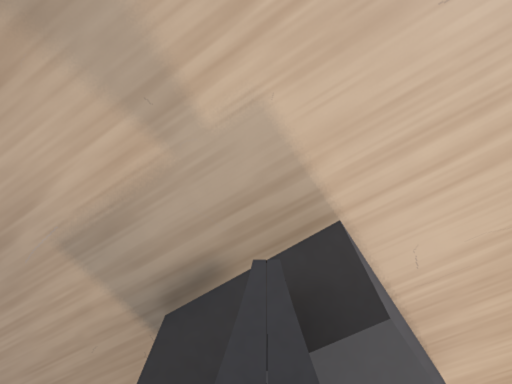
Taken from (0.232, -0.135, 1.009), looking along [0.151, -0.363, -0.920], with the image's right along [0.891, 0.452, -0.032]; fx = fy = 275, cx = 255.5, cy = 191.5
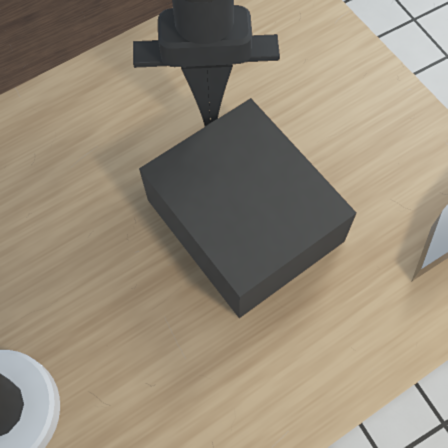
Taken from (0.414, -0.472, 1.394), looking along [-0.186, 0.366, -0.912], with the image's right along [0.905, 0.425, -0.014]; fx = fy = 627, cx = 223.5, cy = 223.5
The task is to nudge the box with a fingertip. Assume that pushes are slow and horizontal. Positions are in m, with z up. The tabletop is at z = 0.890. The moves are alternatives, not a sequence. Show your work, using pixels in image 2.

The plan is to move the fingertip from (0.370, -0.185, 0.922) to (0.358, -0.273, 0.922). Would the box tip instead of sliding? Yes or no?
Center of mass: (245, 206)
Path: (326, 153) to (273, 233)
The push is 0.032 m up, and the edge of the base is 0.058 m past the center of mass.
Tipping takes table friction over about 1.8, and most tables have less.
Answer: No

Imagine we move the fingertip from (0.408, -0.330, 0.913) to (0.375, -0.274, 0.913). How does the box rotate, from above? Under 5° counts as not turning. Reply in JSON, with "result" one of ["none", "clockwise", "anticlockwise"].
Center of mass: (245, 206)
Path: (302, 322) to (291, 246)
Looking along the push, its line passes 0.034 m right of the center of mass.
Pushing on the right turns it counterclockwise.
Answer: {"result": "anticlockwise"}

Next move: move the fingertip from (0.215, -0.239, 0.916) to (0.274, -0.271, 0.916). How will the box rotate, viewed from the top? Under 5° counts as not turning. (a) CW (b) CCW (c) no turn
Center of mass: (245, 206)
Path: (140, 141) to (183, 195)
Looking along the push, its line passes 0.035 m right of the center of mass.
Pushing on the right turns it counterclockwise.
Answer: b

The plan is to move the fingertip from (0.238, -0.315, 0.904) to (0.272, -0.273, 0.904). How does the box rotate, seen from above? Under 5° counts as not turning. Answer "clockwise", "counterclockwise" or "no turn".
Center of mass: (245, 206)
Path: (123, 228) to (181, 202)
Looking along the push, its line passes 0.034 m left of the center of mass.
Pushing on the left turns it clockwise.
Answer: clockwise

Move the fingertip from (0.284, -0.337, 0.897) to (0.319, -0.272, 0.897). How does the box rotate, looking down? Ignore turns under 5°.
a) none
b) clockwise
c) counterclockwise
Center of mass: (245, 206)
Path: (160, 274) to (230, 226)
The line of the push goes through the center of mass.
That leaves almost no lever to turn it.
Answer: a
